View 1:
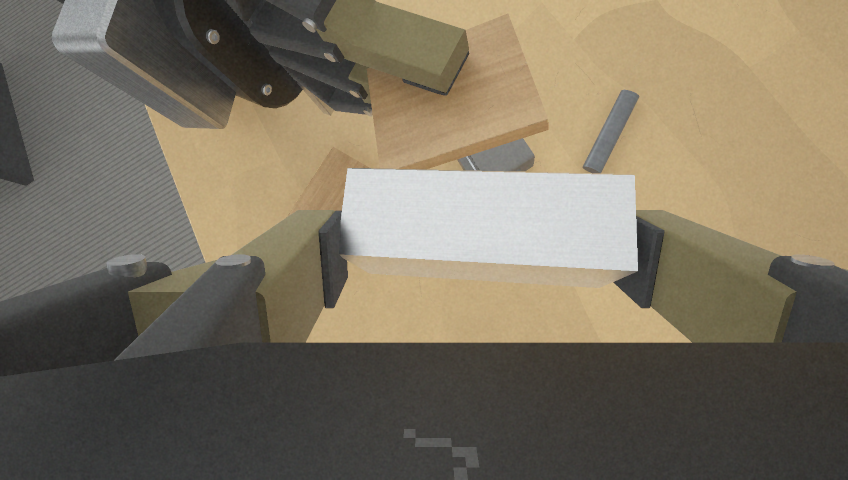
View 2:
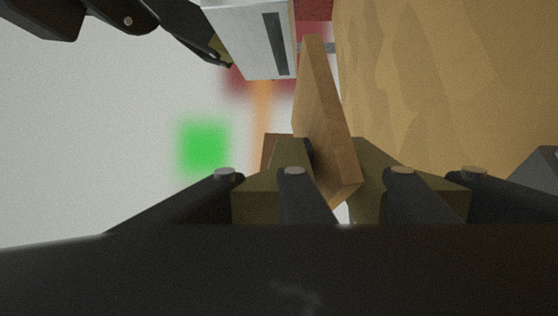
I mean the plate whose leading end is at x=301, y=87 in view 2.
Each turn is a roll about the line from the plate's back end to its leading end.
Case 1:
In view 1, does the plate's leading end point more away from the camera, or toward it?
toward

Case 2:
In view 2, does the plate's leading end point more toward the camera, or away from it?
away

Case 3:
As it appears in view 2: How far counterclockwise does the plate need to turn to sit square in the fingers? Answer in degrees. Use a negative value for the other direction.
3

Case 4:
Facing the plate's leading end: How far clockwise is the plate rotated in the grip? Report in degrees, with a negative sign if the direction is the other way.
-3

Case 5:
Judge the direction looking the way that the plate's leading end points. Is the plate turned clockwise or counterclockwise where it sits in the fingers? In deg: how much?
clockwise, 3 degrees
